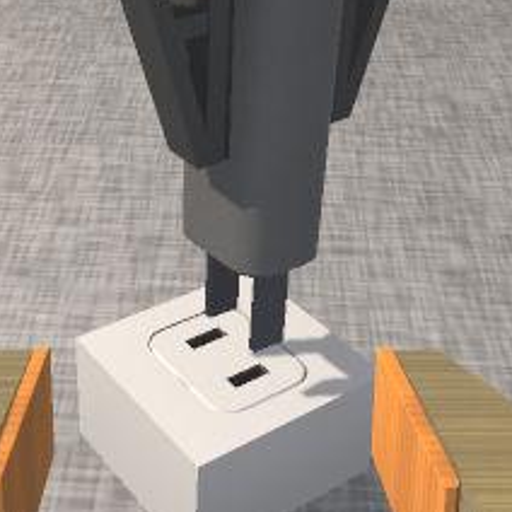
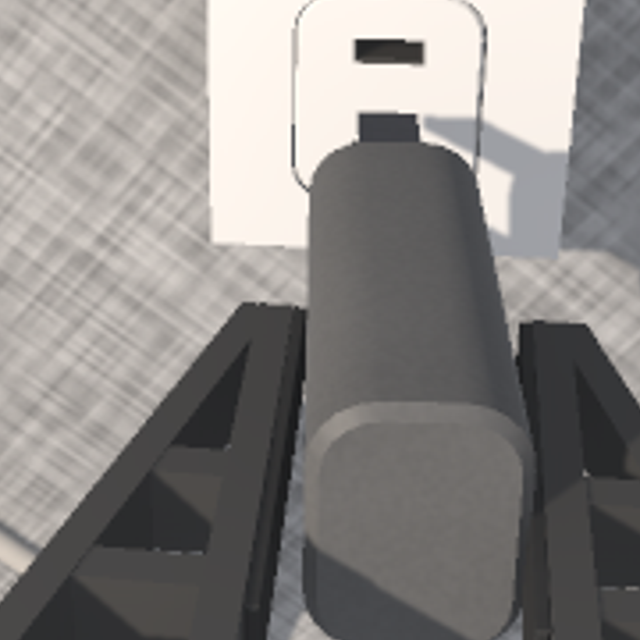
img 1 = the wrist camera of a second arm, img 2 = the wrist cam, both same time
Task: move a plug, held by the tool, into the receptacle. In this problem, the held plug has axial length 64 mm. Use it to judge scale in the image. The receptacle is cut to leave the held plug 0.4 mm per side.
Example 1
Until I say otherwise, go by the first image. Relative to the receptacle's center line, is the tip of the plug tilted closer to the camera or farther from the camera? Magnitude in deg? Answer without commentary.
closer, 5.1 degrees

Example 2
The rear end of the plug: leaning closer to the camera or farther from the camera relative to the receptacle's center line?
farther

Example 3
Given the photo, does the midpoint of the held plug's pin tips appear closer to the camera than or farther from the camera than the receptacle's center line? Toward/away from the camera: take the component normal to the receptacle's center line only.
closer

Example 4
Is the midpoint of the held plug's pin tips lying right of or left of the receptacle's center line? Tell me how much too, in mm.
right, 2.6 mm

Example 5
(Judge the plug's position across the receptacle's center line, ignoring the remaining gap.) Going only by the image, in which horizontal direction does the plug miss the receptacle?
Rightward
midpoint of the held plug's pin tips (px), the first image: x=242, y=329
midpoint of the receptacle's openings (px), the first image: x=226, y=356
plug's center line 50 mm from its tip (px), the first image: x=260, y=49
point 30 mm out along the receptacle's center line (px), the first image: x=234, y=215
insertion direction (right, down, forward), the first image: [-0.03, 0.83, 0.56]
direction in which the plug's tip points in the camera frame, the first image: [-0.03, 0.87, 0.49]
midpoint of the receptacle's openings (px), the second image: x=387, y=103
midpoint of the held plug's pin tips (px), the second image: x=385, y=171
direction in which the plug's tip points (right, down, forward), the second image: [0.05, -0.41, 0.91]
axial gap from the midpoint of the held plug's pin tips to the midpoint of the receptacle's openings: 8.8 mm
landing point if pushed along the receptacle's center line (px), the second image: x=386, y=134
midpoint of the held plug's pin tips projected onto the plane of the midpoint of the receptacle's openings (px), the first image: x=240, y=368

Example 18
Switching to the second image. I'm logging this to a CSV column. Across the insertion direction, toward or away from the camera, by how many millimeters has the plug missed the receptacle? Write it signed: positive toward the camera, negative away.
-4.0

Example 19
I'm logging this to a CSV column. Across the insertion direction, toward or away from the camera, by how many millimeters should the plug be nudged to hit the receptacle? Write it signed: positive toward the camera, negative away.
4.0
